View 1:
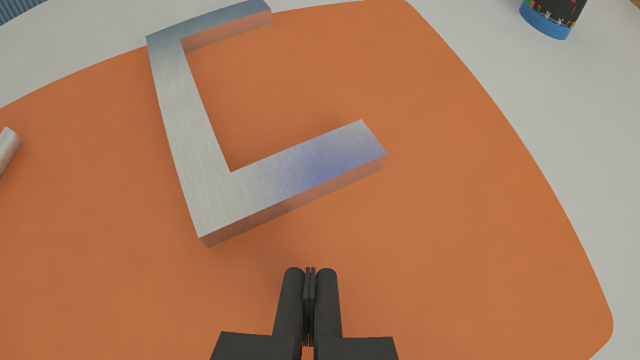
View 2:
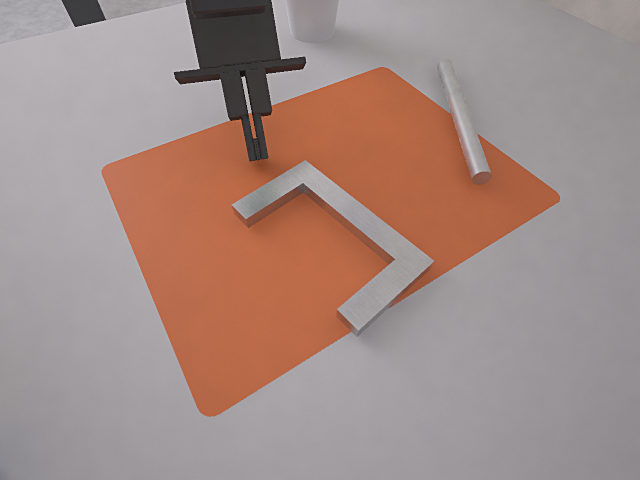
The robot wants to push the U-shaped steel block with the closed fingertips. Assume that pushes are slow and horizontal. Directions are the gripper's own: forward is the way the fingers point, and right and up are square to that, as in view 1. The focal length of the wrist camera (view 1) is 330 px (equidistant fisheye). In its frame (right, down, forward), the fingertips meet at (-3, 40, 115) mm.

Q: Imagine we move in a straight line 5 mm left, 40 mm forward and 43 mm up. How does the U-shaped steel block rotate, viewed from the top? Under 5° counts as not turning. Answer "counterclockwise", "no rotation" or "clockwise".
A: counterclockwise
